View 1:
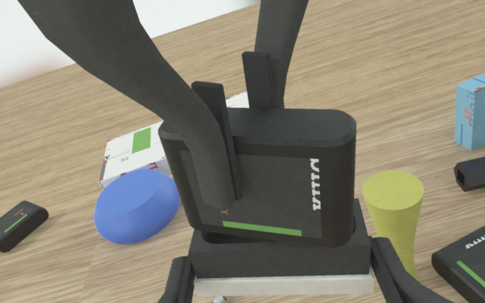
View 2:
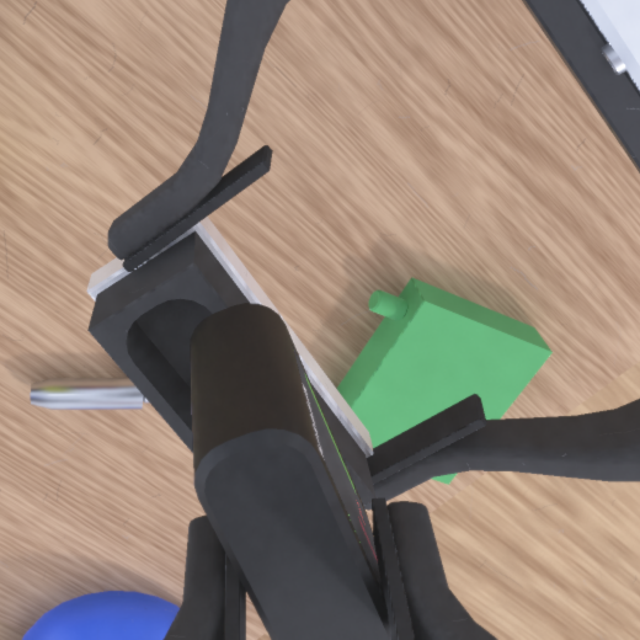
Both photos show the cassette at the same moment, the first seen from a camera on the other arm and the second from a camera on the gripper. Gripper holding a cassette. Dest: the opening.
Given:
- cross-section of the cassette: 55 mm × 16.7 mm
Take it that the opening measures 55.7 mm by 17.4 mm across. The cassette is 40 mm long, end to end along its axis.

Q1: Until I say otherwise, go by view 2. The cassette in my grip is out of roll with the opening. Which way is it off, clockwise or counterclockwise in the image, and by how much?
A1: Clockwise, by 12.3°.

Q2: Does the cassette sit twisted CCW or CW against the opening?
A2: It sits twisted 12.3° CW.

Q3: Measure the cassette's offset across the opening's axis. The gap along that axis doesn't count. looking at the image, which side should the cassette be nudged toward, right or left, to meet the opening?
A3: left

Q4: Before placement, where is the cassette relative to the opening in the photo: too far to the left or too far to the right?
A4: It's too far to the right.

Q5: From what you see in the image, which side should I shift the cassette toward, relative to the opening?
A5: The left

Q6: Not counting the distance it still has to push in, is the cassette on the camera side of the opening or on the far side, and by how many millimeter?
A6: On the camera side, 1.8 mm.

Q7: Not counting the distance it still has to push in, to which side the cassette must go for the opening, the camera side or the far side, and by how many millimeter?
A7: To the far side, 1.8 mm.

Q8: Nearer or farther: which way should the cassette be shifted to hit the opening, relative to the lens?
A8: Farther

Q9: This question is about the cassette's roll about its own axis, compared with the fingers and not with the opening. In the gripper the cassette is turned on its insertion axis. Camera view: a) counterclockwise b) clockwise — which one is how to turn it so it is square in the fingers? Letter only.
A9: b

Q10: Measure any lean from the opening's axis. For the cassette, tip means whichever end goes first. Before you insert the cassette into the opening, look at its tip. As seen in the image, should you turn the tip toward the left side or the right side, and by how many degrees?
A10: The right side, 2.5 degrees
